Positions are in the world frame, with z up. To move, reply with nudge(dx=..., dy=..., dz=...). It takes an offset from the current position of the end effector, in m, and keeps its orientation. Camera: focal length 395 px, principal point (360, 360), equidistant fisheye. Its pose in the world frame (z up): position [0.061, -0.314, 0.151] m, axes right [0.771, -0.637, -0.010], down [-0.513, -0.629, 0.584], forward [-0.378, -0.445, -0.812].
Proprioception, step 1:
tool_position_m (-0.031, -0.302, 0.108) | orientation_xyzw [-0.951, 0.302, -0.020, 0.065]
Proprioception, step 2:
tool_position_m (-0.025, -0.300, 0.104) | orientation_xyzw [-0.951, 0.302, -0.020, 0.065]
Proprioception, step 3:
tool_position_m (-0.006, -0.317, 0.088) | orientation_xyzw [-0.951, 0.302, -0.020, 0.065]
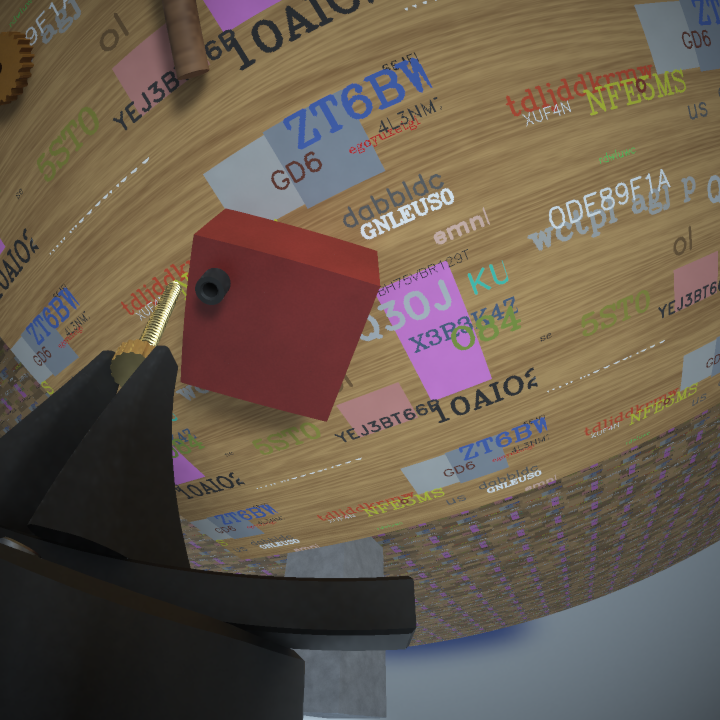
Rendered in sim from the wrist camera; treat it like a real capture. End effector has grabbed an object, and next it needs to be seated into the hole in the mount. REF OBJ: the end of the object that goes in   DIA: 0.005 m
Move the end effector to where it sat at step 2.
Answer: nudge(dx=-0.019, dy=0.017, dz=0.016)
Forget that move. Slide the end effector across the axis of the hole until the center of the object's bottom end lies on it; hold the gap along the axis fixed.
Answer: nudge(dx=-0.005, dy=-0.010, dz=0.000)
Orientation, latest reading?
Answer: [-0.951, 0.302, -0.020, 0.065]
